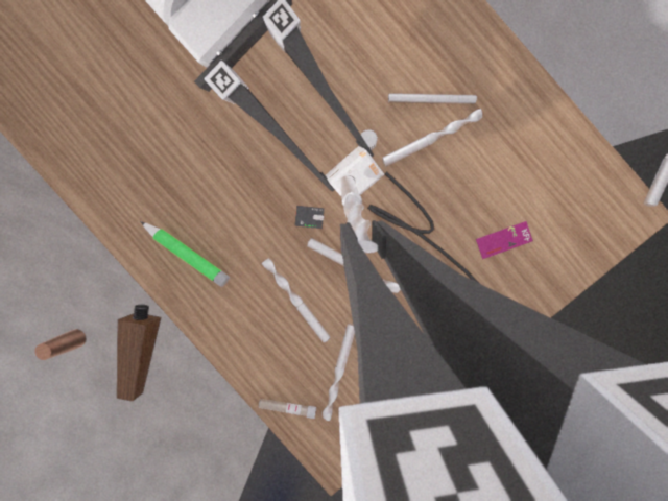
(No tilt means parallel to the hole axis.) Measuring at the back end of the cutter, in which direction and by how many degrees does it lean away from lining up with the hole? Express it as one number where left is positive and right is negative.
+6°

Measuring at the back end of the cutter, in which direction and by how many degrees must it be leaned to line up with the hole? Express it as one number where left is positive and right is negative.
-6°

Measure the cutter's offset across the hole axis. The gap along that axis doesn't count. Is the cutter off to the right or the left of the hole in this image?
The left

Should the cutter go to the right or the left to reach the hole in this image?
The right

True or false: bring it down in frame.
True

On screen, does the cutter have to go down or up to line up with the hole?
Down

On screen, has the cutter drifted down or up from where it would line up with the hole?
Up
